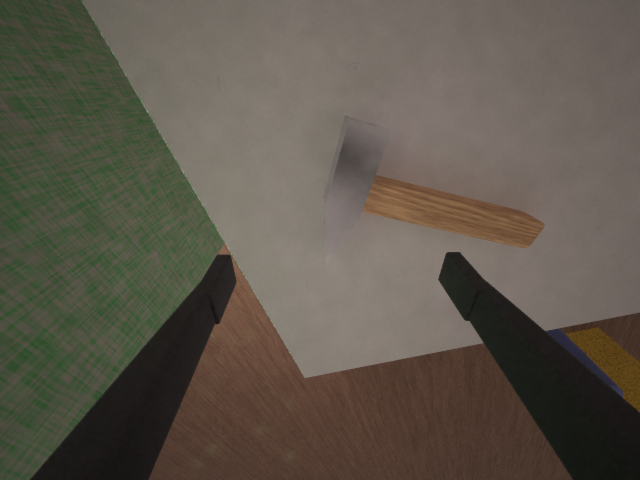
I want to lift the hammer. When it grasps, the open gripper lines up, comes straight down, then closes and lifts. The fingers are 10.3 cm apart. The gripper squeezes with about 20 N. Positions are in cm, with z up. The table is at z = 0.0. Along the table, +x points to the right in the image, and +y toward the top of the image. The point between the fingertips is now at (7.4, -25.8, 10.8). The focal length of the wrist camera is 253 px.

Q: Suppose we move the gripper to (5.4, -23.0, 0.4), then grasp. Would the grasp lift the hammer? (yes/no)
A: no
